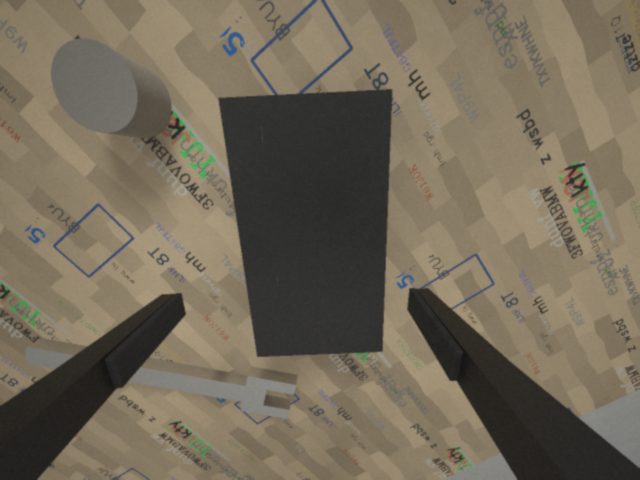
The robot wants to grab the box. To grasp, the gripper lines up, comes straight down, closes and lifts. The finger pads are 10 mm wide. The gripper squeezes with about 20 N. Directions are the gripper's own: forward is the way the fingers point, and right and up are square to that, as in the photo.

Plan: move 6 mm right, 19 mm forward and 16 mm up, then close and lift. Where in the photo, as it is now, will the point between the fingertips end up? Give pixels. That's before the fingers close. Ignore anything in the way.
(311, 246)

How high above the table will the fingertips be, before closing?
32 mm

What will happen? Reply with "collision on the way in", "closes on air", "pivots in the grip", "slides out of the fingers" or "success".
closes on air
